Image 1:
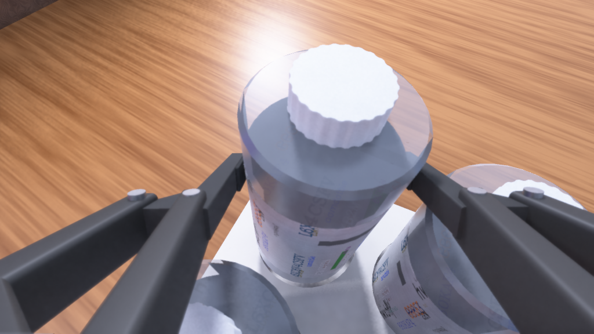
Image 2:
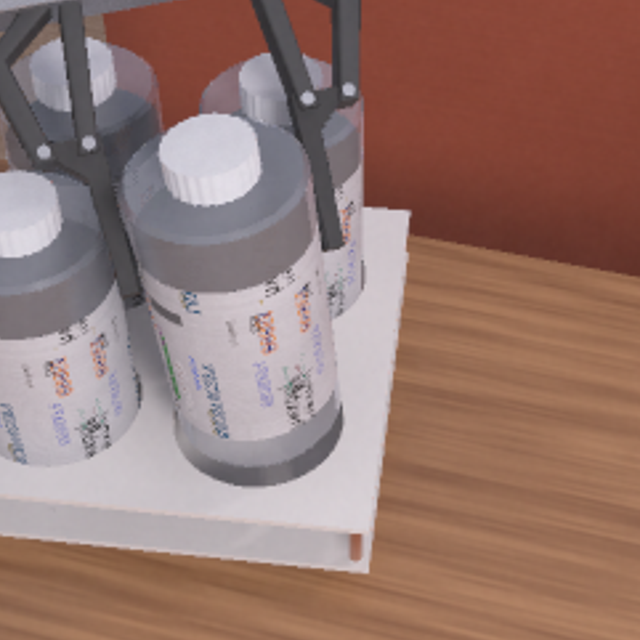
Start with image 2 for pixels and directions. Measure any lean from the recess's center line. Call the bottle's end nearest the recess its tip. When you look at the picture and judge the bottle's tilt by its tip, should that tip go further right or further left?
The tip should go further left.
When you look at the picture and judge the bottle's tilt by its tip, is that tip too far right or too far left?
The tip is too far right.
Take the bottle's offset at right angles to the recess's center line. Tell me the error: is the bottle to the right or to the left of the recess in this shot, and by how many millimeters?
To the right, 1 millimeter
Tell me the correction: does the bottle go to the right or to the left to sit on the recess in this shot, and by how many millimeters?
To the left, 1 millimeter
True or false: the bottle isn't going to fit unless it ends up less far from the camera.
True
